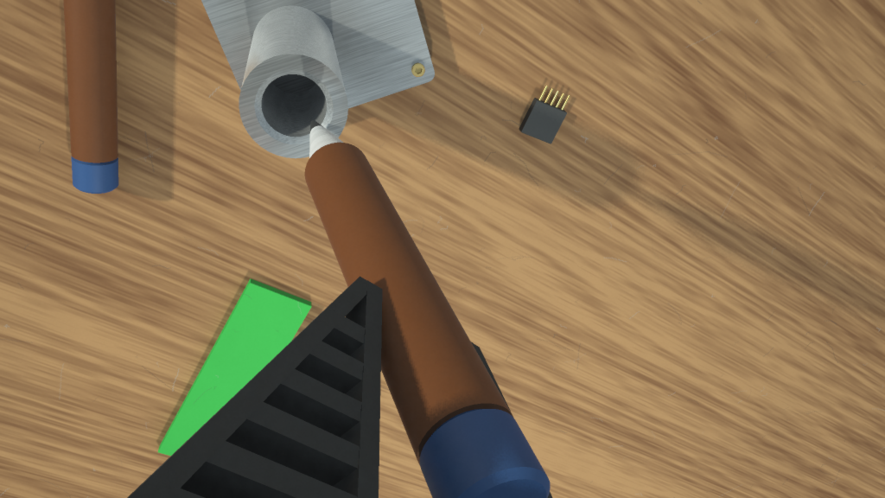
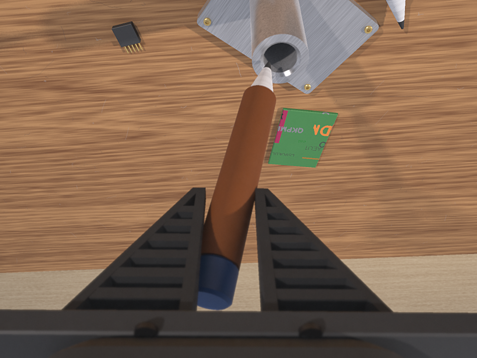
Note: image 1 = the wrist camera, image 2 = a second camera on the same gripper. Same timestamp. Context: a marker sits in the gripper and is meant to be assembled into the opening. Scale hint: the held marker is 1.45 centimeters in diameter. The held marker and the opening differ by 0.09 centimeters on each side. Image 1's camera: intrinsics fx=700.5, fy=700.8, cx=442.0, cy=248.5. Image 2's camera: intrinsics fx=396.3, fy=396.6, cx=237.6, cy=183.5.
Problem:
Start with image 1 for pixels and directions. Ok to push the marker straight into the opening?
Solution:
Not yet. Swing the marker's back end 10° left and 7° towards the camera, pivoting on its leading end. Shift the marker 4.5 mm left and 3.3 mm towards the camera. Then slide it straight in.
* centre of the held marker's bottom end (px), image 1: (313, 122)
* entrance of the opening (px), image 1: (294, 108)
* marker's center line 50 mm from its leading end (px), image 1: (363, 227)
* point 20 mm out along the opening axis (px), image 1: (294, 134)
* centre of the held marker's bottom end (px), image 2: (268, 62)
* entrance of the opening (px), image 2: (280, 60)
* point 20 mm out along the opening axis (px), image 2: (283, 86)
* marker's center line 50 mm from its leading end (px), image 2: (249, 137)
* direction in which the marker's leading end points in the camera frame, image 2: [0.20, -0.77, 0.61]
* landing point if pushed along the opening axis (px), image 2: (268, 60)
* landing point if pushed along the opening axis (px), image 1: (313, 120)
